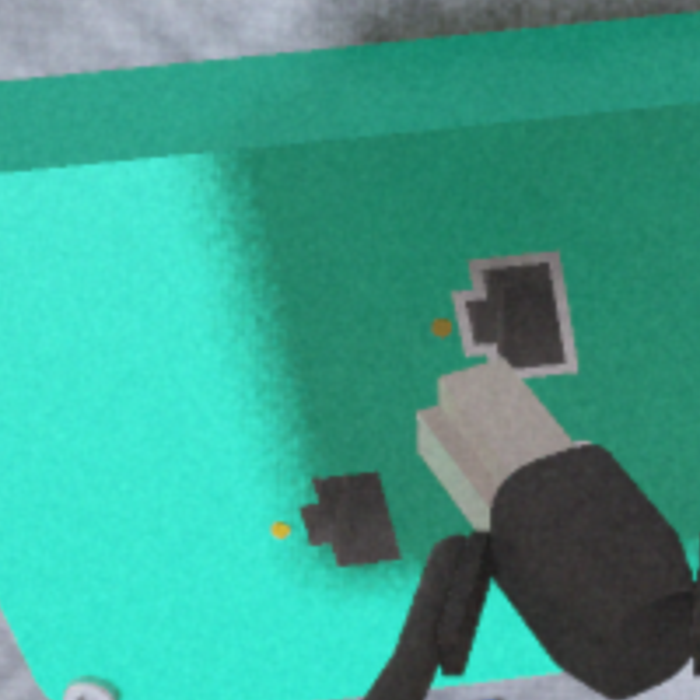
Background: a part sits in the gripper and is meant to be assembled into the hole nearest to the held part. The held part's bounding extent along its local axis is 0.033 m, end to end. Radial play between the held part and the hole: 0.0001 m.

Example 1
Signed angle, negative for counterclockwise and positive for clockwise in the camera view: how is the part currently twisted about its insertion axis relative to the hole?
8°

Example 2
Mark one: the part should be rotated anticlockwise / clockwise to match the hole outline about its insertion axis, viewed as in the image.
anticlockwise

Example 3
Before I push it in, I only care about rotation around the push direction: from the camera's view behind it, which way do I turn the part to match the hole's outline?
Counterclockwise

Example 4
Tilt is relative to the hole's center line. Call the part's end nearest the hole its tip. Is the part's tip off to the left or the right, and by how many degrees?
The left, 30°

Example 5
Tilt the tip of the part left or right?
Right

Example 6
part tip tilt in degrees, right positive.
-30

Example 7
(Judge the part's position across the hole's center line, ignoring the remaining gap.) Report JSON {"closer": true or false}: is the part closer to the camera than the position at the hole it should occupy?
{"closer": false}

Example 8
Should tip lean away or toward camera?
away

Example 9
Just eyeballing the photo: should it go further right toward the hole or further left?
It should go further right.

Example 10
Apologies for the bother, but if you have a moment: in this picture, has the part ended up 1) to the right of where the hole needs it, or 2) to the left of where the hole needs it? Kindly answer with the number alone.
2
